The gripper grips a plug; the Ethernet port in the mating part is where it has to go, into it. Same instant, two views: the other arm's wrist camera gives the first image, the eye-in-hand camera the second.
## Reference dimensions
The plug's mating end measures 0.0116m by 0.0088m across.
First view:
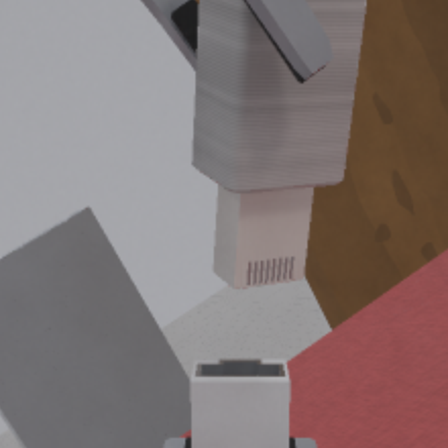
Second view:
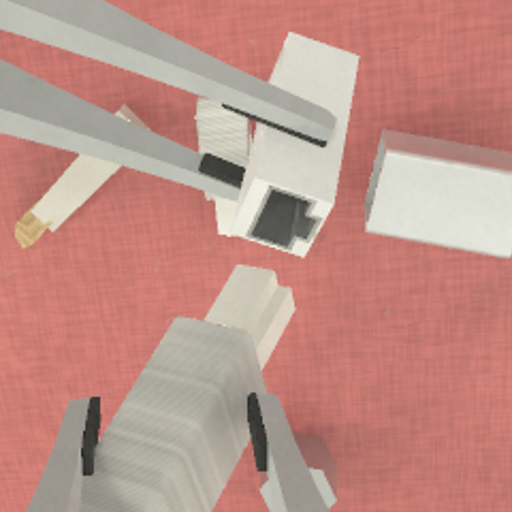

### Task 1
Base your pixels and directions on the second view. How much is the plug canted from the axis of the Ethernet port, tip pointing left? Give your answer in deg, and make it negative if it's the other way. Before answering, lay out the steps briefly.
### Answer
Tip at [262, 291]
30 mm back along its center line: [181, 433]
If it were straight, that would be at [229, 446]
The difference has a component of 50.2 px left
At about 6.76 px/mm, that's 50.2 / 6.76 = 7.4 mm
Its back end leans asin(7.4 / 30) = 14° that way, so its tip points right
Answer: -14

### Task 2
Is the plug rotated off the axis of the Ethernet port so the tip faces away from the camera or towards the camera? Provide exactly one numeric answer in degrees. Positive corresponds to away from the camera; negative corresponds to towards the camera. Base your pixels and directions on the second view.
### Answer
-2

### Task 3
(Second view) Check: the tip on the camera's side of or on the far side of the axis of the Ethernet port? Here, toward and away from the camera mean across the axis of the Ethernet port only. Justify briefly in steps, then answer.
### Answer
The second view: tip at [262, 291], Ethernet port at [280, 219]
The first view: tip at [258, 276], Ethernet port at [240, 370]
Let g be the gap along the axis, d the offset away from the second view's camera, and s the offset to the right in the second view
s ≈ -0.4 mm
In the second view it looks 12.0 mm out along the axis: 0.72 g + 0.69 d = 12.0
In the first view it looks 2.6 mm across the axis (right is positive): 0.98 d - 0.18 s = 2.6
Solving: g = 14.2 mm, d = 2.6 mm
Answer: Far side

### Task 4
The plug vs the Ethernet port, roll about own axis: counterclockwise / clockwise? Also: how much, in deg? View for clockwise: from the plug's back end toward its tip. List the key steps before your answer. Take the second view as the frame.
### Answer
Across its tip, its midline runs from [238, 287] to [287, 296]
Matched to the Ethernet port, that would run from [239, 278] to [286, 304]
So it's rolled about 29° counterclockwise
Answer: Counterclockwise, 29 degrees
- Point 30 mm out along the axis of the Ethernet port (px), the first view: [240, 164]
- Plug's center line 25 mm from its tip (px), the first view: [273, 101]
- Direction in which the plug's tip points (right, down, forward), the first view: [-0.07, 0.85, 0.52]
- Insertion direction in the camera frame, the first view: [0.00, 0.95, 0.31]
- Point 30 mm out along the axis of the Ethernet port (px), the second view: [250, 360]
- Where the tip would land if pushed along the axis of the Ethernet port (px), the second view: [276, 229]
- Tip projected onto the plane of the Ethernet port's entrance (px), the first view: [257, 369]
